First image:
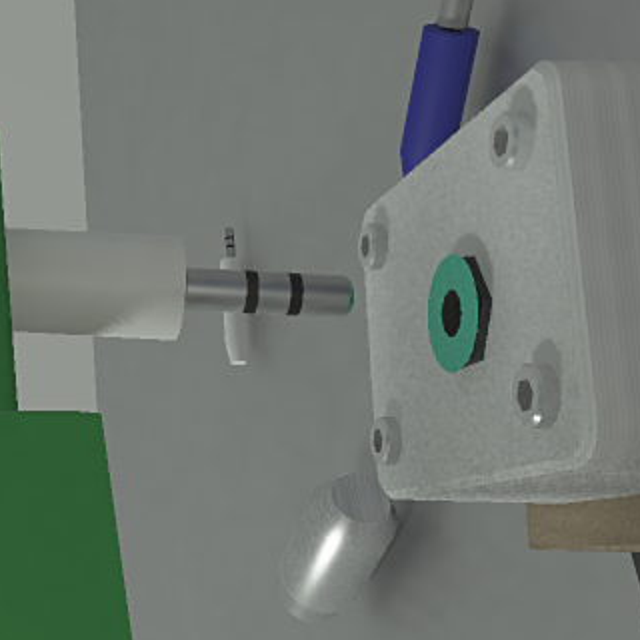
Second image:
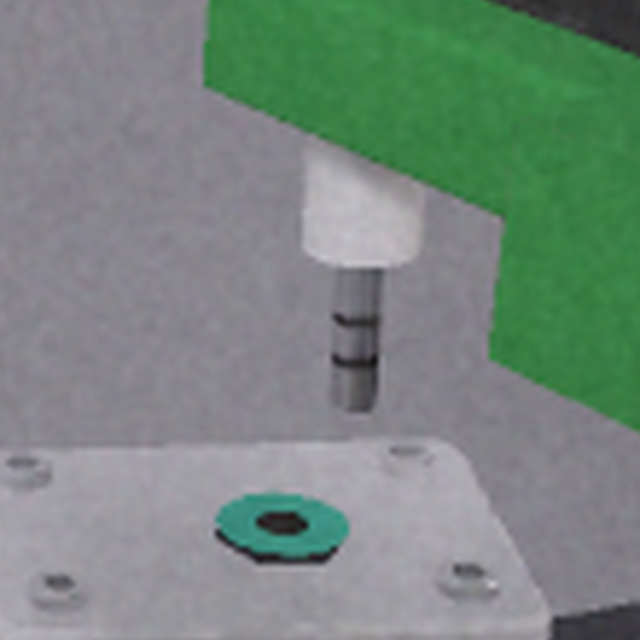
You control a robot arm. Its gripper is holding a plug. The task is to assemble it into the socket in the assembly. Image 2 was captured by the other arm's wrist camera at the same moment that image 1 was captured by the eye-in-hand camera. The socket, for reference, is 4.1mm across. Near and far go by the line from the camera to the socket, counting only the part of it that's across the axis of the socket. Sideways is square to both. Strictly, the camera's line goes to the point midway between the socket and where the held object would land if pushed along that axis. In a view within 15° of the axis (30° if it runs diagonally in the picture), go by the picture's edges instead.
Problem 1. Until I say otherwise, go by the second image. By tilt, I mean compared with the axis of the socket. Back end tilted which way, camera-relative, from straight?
Away from the camera.
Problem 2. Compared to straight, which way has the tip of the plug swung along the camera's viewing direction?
Toward the camera
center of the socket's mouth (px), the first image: (451, 313)
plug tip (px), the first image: (349, 297)
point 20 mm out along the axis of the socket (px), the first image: (215, 308)
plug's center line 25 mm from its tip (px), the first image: (41, 281)
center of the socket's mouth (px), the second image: (282, 523)
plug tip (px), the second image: (352, 409)
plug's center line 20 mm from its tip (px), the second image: (365, 173)
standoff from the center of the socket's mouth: 10.2 mm
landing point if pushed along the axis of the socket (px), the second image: (342, 521)
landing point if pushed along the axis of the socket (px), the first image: (475, 300)
